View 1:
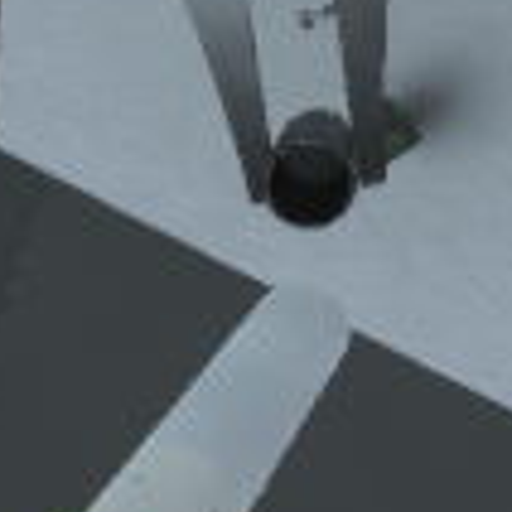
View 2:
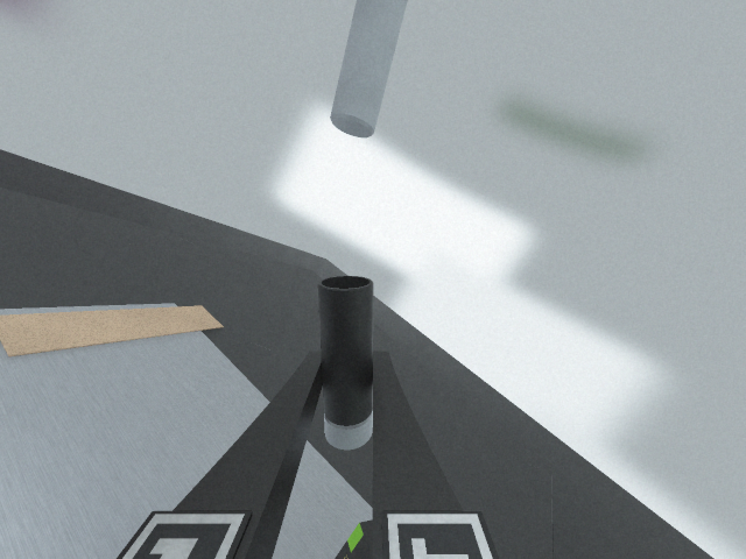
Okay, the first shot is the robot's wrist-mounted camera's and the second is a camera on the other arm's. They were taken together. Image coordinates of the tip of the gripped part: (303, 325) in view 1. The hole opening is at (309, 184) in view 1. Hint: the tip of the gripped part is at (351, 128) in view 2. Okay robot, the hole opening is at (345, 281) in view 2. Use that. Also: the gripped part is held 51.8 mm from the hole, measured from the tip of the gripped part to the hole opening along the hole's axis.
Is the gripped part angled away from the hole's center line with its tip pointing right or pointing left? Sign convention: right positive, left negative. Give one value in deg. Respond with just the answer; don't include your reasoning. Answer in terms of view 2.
-15.3
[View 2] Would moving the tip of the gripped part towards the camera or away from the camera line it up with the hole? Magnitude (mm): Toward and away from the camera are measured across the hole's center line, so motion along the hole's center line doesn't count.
towards, 14 mm
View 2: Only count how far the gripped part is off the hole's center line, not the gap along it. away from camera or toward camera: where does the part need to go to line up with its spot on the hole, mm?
toward camera, 14 mm
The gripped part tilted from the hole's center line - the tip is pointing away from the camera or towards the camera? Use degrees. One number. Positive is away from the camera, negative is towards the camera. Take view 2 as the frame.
-3.7
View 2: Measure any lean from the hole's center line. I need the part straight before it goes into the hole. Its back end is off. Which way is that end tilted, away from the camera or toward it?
Away from the camera.
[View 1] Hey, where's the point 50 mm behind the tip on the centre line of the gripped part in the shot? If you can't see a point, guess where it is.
(195, 478)
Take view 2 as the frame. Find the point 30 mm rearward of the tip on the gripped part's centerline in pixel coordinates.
(374, 34)
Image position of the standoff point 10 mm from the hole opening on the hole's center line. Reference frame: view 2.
(345, 253)
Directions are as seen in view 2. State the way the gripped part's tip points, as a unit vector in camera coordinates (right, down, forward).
[-0.26, 0.95, 0.15]
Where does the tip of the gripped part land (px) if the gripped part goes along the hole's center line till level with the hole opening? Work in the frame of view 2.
(353, 272)
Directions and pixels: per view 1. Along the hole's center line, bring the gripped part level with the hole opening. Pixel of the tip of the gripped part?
(311, 253)
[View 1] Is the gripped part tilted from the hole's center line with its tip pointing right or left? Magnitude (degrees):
right, 13.5°
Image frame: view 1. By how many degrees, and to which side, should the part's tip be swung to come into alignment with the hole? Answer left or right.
13.5 degrees, left
